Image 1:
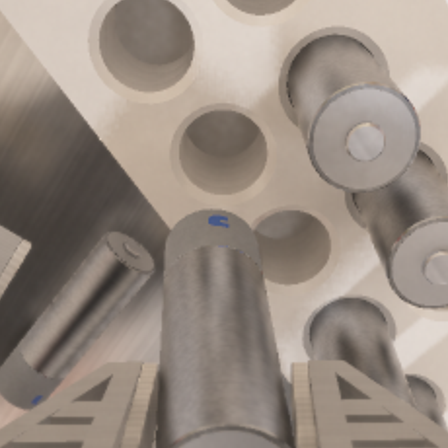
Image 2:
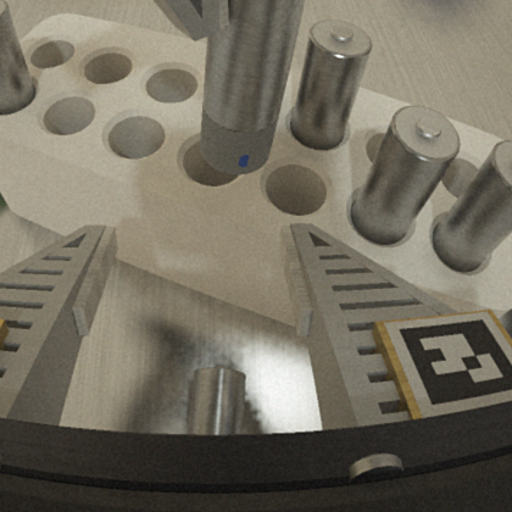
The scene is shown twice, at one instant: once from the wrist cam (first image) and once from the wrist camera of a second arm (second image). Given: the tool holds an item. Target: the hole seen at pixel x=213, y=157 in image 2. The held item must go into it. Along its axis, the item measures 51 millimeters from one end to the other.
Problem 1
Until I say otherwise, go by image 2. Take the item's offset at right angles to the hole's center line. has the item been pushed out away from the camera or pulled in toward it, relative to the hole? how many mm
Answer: pulled in toward the camera, 9.1 mm
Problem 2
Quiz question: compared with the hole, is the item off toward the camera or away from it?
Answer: Toward it
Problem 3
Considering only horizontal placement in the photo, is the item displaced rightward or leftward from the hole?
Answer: It's displaced rightward.
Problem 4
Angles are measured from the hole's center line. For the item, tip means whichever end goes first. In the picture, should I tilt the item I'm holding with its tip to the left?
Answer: No
